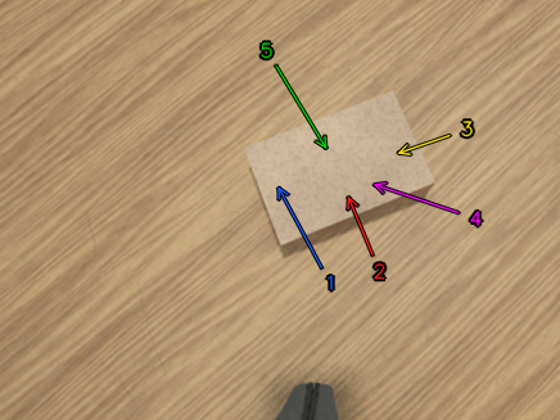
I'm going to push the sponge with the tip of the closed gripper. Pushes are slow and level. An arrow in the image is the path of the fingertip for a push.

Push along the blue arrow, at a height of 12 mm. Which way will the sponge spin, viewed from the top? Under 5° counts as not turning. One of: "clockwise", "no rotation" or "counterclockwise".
clockwise

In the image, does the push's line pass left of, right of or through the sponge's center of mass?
Left of it

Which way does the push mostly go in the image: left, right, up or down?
up

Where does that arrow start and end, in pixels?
From (321, 267) to (278, 188)
